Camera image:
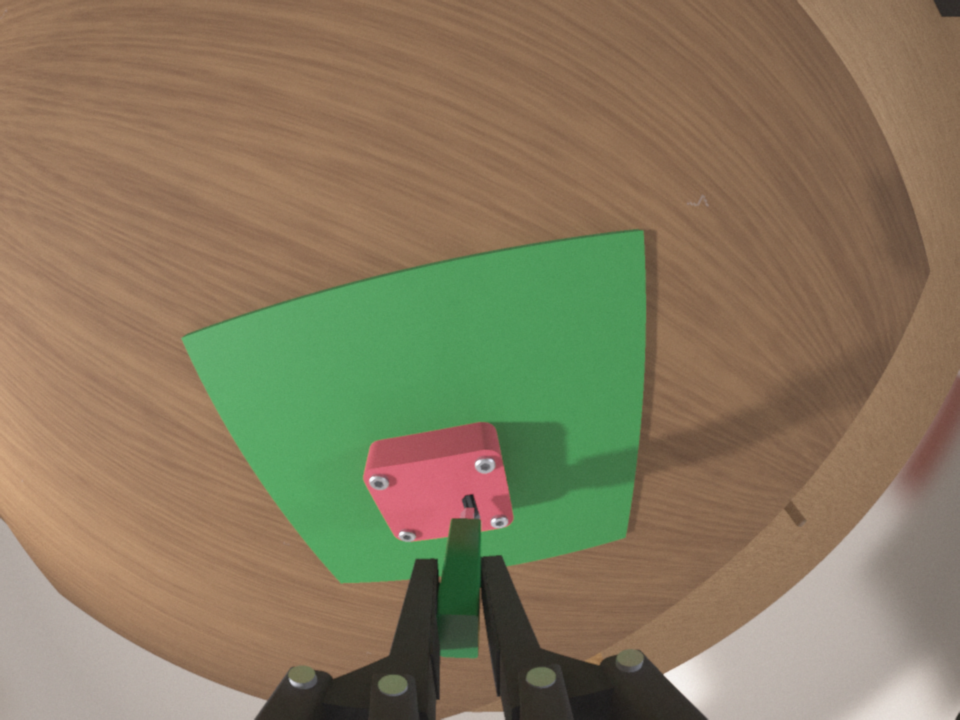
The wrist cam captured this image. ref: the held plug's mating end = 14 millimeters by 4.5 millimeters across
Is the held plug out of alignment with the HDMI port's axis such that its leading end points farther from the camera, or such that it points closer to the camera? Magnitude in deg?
Farther, 20 deg

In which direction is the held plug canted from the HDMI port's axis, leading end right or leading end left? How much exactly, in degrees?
Right, 5 deg

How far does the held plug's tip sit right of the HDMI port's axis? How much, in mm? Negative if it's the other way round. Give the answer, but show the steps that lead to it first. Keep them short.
Leading end at (467, 524), HDMI port at (470, 507)
Gap along the axis ≈ 7.8 mm
Pushed straight in, it lands at (466, 507)
Its miss has a component of 4.4 px left
Scale that way ≈ 2.82 px/mm
Offset = 4.4 / 2.82 = 1.6 mm
Answer: -1.6

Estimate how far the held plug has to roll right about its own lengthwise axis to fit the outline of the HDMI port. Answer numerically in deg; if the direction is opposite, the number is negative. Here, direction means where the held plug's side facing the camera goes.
-11
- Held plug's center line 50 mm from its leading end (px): (458, 636)
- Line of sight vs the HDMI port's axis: 50 deg
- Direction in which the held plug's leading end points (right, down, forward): [0.02, -0.14, 0.99]
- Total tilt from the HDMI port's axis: 20 deg
